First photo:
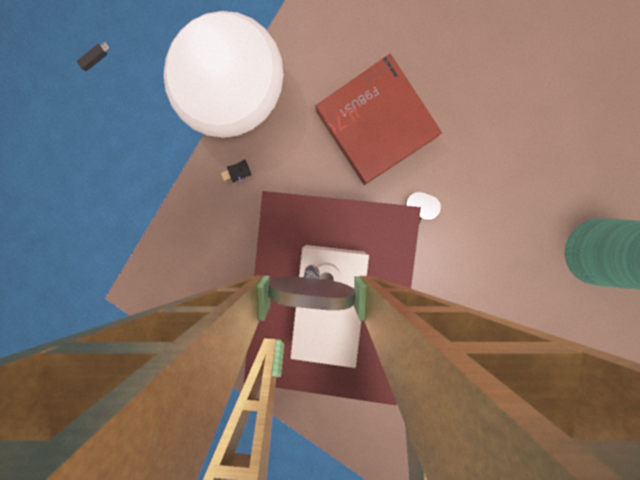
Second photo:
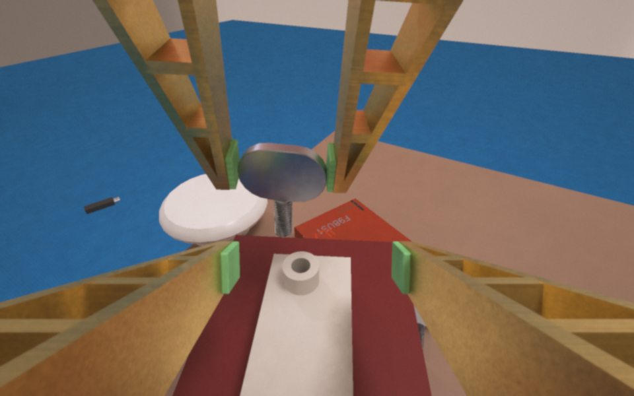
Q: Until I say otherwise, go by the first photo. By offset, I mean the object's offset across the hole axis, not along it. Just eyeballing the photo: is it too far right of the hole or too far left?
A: It's too far left.
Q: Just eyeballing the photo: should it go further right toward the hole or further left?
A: It should go further right.
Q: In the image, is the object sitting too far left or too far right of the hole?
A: Left
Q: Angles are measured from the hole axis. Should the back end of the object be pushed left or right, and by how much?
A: Left, 4.0°
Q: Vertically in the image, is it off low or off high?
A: High
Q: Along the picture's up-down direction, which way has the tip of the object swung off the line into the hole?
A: Upward
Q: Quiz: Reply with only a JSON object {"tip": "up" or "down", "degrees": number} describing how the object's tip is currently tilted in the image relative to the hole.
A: {"tip": "up", "degrees": 3.9}
